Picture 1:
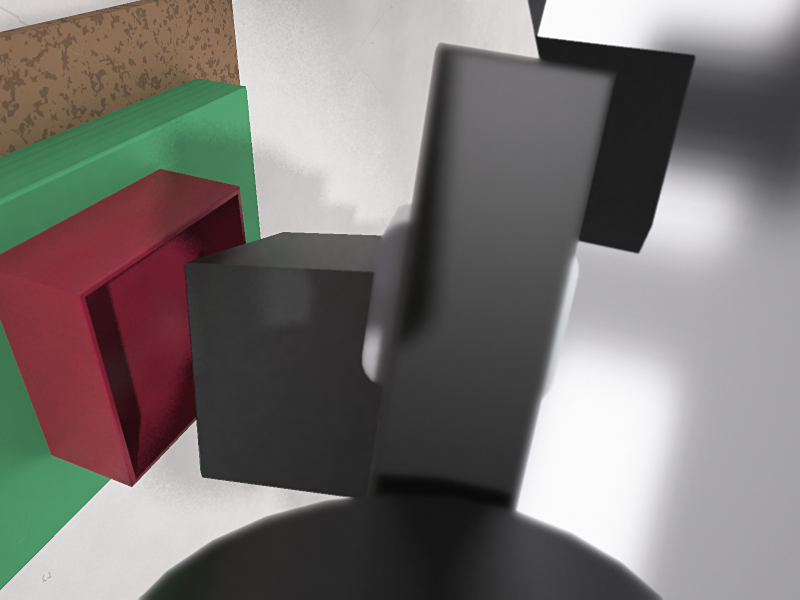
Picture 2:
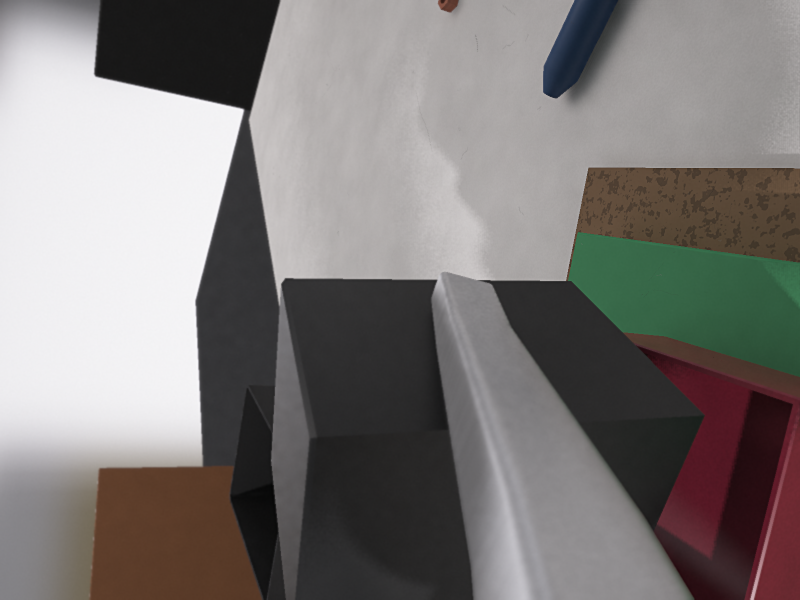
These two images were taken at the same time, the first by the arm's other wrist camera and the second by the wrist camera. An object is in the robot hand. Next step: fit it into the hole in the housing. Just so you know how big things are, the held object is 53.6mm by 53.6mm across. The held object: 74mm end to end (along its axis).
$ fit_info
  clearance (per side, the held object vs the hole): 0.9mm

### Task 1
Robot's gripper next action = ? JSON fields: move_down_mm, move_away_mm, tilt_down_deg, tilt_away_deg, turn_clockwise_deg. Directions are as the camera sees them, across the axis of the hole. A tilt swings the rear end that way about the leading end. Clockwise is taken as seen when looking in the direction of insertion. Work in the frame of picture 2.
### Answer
{"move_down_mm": 10.8, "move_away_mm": -6.4, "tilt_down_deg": -3, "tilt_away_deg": -11, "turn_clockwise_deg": -19}
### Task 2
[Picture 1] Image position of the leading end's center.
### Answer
(243, 341)
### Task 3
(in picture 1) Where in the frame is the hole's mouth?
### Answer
(188, 331)
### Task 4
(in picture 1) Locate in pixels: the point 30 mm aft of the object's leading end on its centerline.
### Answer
(347, 349)
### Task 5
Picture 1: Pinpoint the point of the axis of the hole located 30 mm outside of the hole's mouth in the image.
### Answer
(289, 362)
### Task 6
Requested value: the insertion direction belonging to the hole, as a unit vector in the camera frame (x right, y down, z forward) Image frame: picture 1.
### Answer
[-0.93, -0.24, 0.29]
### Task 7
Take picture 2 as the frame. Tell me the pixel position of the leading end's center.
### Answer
(597, 432)
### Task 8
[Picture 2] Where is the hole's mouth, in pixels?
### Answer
(651, 479)
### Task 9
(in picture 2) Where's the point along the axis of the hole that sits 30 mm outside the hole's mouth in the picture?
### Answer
(548, 483)
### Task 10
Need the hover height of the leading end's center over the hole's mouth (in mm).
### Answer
9.2 mm
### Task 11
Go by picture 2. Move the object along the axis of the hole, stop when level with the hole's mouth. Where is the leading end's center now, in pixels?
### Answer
(627, 433)
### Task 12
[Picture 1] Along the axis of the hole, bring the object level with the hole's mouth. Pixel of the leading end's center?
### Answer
(215, 333)
